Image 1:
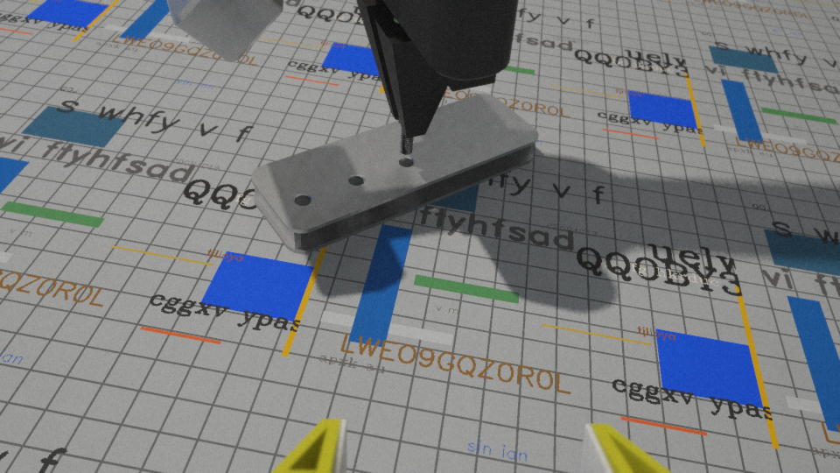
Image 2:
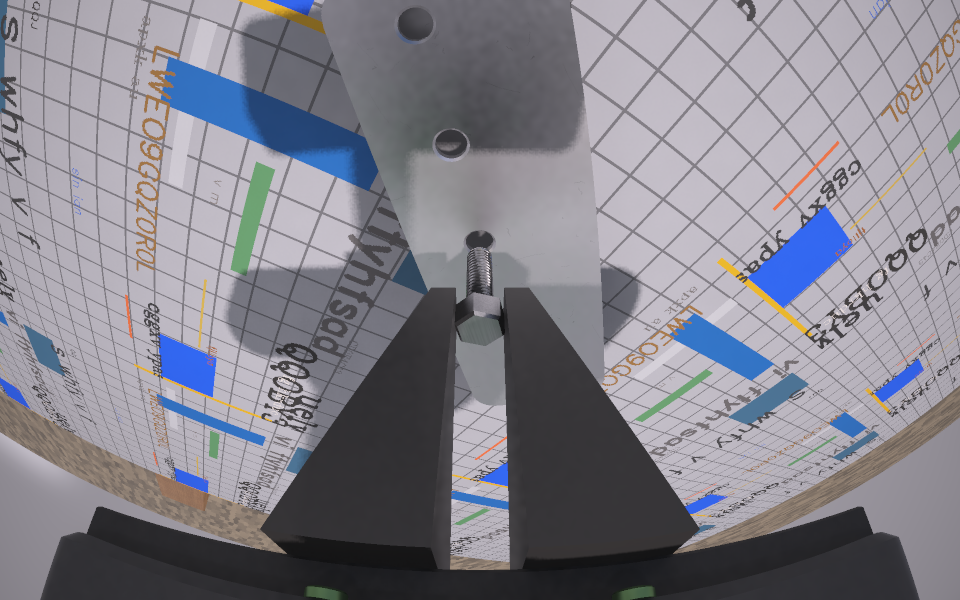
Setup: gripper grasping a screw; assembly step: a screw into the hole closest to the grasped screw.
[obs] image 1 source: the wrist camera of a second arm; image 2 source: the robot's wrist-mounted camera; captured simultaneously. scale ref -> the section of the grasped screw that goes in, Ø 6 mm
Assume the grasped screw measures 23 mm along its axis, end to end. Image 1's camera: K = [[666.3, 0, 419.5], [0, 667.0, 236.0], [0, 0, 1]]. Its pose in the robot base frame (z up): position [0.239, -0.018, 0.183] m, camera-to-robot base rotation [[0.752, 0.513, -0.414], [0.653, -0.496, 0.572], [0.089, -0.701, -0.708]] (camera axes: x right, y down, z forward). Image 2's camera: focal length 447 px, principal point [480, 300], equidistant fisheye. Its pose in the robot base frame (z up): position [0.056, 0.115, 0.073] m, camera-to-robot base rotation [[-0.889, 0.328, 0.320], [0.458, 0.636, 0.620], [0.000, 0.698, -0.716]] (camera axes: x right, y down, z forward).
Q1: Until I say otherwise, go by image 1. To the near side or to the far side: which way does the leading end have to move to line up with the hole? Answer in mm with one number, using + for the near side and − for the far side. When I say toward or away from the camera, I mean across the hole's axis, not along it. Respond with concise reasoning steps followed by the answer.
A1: Image 1: leading end at [405, 151], hole at [406, 161]
Image 2: leading end at [479, 256], hole at [479, 243]
Let g be the gap along the axis, d the offset away from image 1's camera, and s the offset to the right in image 1
s ≈ -0.6 mm
In image 1 it looks 4.6 mm out along the axis: 0.78 g + 0.63 d = 4.6
In image 2 it looks -0.1 mm across the axis (right is positive): 0.91 d - 0.41 s = -0.1
Solving: g = 6.2 mm, d = -0.4 mm
Answer: -0.4
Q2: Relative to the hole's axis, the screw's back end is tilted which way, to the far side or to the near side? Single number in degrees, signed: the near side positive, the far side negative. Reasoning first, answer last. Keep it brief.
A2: If it were straight, the screw would be seen about 52° from end-on
It's seen about 52° from end-on
Its back end leans 52 - 52 = 0°
Answer: 0
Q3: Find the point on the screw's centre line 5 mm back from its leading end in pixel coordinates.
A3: [406, 143]
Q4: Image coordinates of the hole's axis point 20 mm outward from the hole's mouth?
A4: [409, 127]
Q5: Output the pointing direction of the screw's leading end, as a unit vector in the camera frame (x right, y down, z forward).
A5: [-0.09, 0.70, 0.70]
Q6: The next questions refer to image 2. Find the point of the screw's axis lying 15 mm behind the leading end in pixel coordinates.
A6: [479, 301]
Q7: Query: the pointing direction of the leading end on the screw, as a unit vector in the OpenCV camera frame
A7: [-0.01, -0.70, 0.72]
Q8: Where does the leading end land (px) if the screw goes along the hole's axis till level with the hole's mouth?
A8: [479, 240]
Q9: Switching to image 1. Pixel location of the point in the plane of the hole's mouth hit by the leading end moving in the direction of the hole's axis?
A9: [404, 162]
